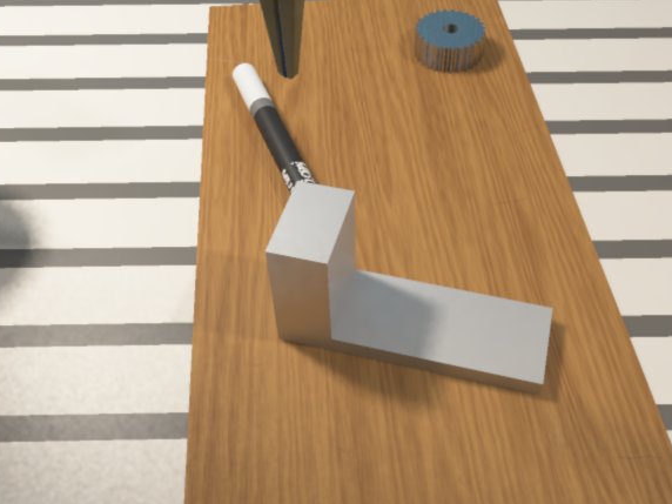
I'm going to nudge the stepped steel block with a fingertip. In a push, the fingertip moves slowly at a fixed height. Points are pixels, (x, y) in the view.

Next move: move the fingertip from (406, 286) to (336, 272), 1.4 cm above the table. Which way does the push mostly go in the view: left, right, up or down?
left

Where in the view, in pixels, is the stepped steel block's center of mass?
(359, 288)

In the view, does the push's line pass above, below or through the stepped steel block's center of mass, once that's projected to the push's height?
Above it

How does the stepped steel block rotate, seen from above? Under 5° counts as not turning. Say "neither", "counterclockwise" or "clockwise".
counterclockwise
